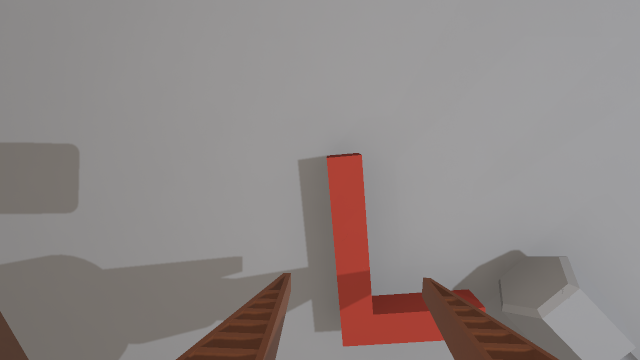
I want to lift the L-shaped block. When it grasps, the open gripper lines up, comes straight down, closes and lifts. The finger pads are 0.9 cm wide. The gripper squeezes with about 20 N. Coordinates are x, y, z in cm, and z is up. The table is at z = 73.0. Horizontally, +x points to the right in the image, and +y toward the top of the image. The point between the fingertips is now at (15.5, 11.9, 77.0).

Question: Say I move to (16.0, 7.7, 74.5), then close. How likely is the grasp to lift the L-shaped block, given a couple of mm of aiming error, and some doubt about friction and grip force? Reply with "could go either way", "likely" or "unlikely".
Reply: unlikely

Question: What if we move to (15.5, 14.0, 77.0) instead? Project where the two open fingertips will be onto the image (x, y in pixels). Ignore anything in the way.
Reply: (290, 240) and (424, 244)

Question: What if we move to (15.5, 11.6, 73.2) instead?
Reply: (298, 257) and (403, 260)

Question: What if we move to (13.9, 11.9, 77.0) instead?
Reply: (258, 281) and (389, 286)

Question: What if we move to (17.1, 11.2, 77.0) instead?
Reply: (323, 296) and (454, 301)

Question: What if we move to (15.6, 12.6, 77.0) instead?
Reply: (292, 269) and (424, 273)
